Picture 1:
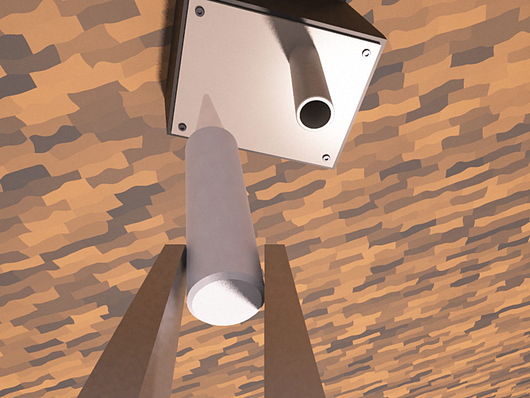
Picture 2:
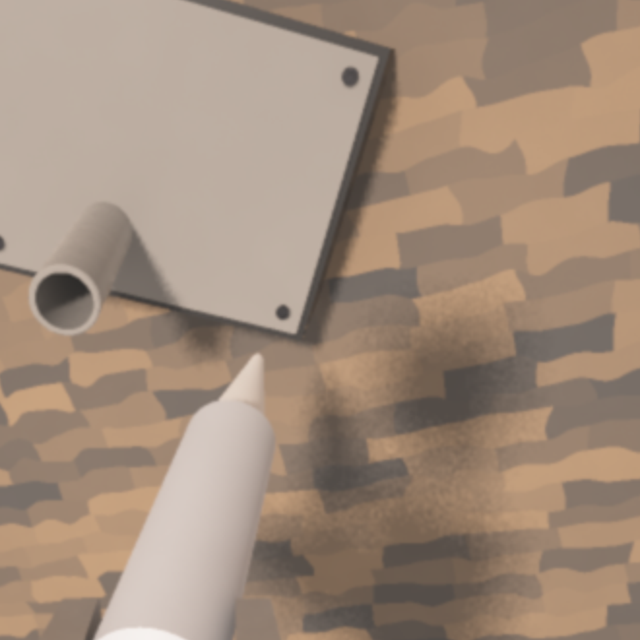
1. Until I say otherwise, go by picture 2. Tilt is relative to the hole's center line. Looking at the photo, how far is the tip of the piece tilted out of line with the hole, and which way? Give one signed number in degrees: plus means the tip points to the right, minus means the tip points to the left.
8.1°

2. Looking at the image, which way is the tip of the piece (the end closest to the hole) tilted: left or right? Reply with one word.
right

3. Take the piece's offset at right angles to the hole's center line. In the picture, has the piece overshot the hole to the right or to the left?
It has overshot to the right.
